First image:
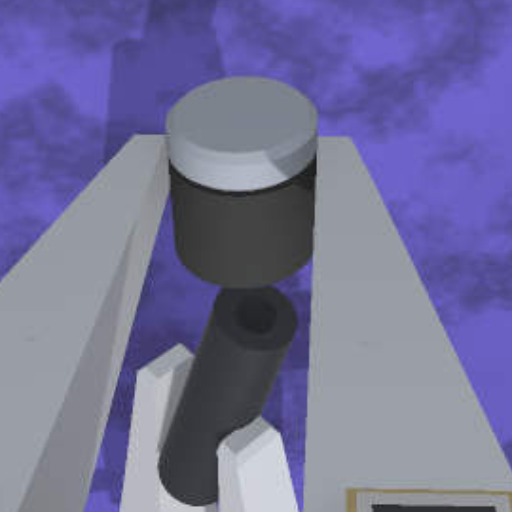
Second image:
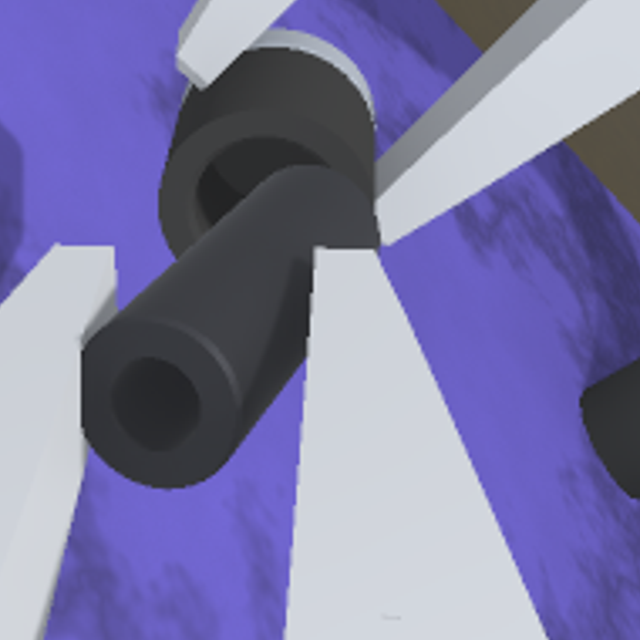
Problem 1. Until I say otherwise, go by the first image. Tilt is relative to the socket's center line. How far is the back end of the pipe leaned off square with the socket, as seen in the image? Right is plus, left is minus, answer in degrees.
-16°

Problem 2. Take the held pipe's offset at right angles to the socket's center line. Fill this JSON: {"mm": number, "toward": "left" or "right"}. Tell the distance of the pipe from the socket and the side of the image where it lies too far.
{"mm": 1.2, "toward": "right"}

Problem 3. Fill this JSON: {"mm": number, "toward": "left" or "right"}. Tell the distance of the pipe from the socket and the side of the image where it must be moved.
{"mm": 1.2, "toward": "left"}

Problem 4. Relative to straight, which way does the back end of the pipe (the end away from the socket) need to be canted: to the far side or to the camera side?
Camera side

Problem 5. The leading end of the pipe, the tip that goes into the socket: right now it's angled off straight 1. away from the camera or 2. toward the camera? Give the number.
2

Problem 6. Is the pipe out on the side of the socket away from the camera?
No
